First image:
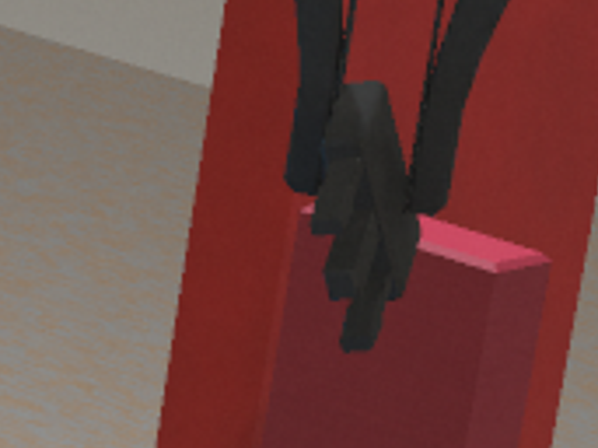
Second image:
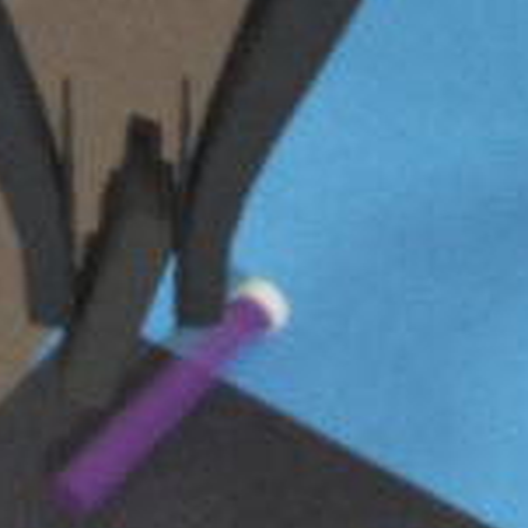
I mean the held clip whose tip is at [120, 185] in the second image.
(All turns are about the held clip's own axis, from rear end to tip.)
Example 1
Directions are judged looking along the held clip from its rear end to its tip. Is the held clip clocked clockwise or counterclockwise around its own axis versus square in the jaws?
Clockwise
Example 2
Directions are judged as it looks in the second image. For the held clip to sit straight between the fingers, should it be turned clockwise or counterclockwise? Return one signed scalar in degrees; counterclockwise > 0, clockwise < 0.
19.1
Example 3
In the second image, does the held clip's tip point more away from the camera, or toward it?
Away
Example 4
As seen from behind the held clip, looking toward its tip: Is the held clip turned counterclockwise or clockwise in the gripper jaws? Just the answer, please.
Clockwise
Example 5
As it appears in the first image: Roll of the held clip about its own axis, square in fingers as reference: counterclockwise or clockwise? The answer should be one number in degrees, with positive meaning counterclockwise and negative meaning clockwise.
19.1
